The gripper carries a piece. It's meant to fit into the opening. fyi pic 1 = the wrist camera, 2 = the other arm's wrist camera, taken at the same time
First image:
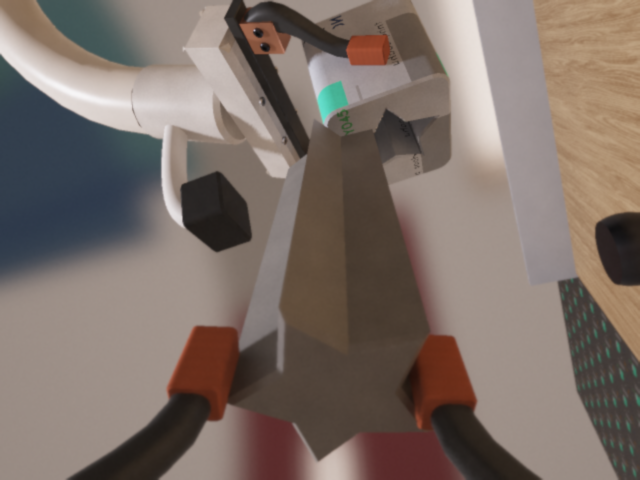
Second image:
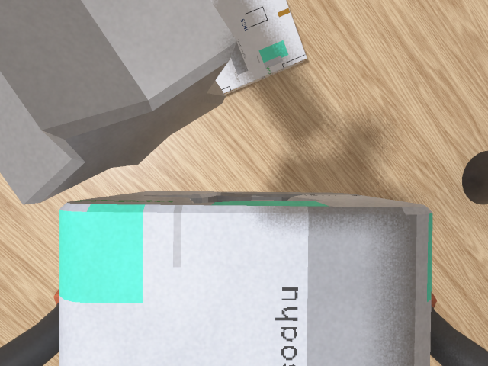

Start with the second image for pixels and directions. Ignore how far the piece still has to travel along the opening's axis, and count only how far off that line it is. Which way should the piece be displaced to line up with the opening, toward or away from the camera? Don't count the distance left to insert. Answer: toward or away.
away
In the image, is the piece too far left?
Yes
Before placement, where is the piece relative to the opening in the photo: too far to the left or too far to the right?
It's too far to the left.
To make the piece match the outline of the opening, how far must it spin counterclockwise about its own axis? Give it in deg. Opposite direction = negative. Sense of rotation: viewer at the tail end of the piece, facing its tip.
-7
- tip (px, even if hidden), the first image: (335, 161)
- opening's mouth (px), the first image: (393, 141)
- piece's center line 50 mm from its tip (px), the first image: (335, 206)
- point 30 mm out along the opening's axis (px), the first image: (410, 189)
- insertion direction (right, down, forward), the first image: [-0.20, -0.86, 0.47]
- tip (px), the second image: (145, 136)
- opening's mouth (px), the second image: (237, 196)
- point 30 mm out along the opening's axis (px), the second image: (238, 80)
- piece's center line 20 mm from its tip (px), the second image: (77, 36)
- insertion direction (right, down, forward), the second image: [-0.01, 1.00, 0.02]
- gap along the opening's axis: 11.8 mm
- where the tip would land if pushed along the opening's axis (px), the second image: (145, 205)
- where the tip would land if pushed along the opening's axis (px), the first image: (330, 142)
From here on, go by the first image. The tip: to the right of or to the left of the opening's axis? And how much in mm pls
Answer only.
left, 29.1 mm
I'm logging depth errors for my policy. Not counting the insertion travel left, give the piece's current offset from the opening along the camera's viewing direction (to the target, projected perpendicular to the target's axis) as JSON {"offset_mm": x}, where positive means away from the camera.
{"offset_mm": -15.3}
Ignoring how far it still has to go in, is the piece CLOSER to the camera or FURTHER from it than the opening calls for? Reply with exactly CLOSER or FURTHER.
CLOSER
